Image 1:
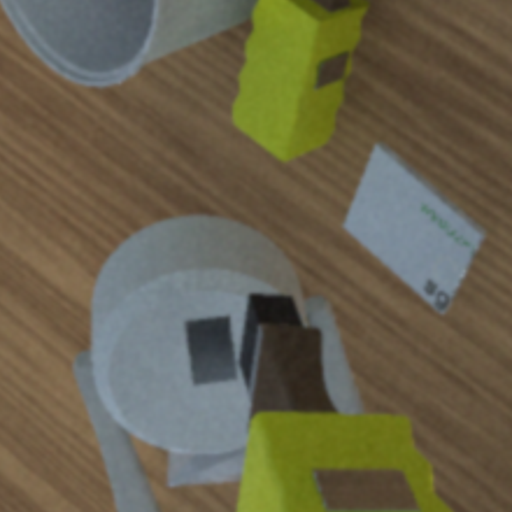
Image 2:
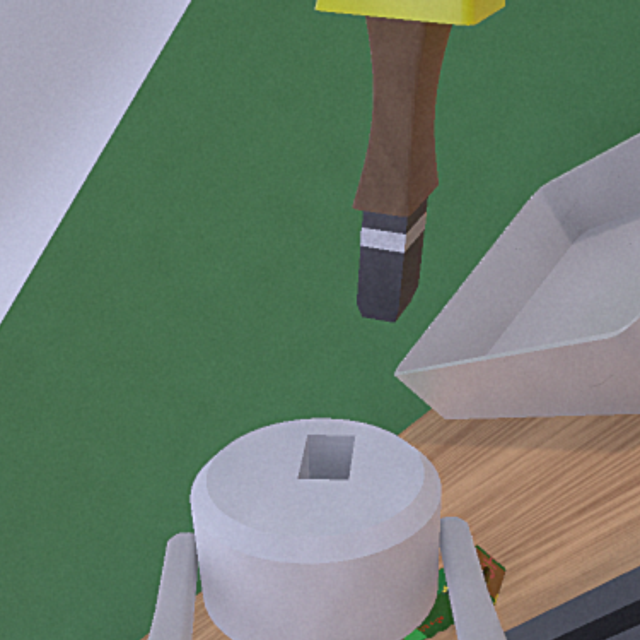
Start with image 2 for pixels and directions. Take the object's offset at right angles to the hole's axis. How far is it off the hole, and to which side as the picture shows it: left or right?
7.6 mm to the right
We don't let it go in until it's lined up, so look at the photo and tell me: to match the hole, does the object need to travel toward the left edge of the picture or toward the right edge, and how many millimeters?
Toward the left edge, 7.6 mm
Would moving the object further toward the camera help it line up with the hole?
Yes
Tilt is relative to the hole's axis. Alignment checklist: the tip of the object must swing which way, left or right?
right
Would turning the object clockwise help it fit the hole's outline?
No.
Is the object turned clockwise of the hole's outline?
Yes.
